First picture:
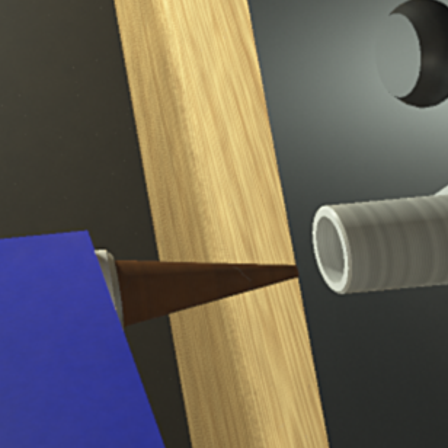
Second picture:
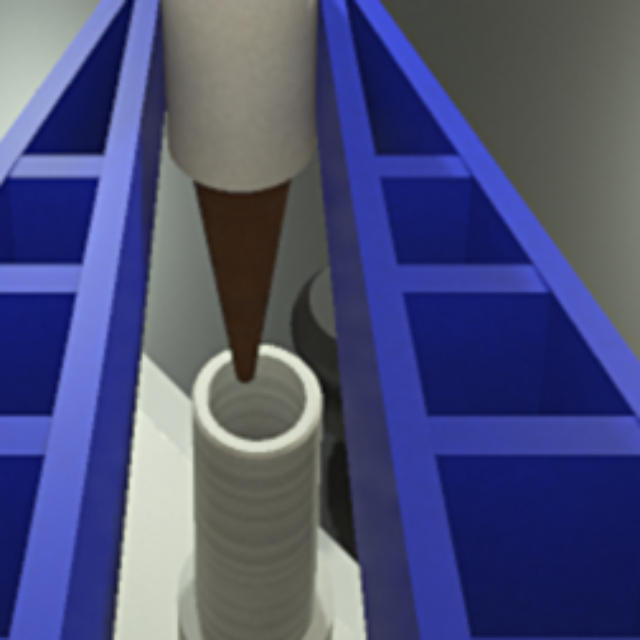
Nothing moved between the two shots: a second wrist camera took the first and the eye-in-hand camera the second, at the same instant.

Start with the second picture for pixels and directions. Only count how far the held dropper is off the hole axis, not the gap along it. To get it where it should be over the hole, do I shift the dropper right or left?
right
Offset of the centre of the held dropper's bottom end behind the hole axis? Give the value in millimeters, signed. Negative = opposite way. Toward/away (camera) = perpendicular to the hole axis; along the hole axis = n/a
-3.3
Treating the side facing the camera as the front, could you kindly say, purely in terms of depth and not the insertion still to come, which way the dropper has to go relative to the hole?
Toward the back
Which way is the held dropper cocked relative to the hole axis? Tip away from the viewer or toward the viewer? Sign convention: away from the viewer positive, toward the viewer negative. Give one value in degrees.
2
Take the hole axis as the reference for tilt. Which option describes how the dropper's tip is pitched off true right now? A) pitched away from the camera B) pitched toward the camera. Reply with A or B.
A
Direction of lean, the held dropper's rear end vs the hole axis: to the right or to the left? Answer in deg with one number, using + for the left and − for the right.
1
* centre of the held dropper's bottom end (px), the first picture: (296, 271)
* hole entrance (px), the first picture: (329, 249)
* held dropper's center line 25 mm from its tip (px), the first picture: (132, 291)
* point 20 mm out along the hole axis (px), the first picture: (200, 261)
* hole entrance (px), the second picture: (256, 395)
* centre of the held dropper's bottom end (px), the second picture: (245, 374)
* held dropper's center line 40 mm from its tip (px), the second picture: (239, 25)
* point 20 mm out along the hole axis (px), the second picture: (257, 236)
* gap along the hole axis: 6.4 mm
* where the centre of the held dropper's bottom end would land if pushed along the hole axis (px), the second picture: (245, 424)
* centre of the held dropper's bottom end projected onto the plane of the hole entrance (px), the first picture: (338, 267)
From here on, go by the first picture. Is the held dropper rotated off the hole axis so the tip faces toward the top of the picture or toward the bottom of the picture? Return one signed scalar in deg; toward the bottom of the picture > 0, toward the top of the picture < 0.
-2
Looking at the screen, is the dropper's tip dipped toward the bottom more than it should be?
No
